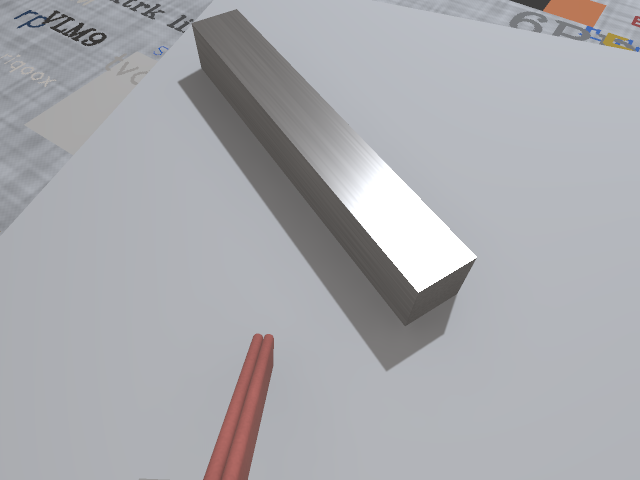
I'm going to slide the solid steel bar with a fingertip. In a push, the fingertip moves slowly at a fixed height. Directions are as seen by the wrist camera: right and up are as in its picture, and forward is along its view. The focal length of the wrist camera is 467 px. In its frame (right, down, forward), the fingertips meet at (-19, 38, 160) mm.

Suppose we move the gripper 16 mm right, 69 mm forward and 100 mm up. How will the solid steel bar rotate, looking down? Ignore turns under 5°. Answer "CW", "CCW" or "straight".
straight

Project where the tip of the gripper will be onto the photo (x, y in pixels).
(312, 114)

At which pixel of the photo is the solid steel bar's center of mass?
(306, 140)

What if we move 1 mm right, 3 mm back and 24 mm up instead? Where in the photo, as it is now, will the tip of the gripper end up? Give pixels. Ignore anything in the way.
(264, 282)

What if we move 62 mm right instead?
(443, 349)
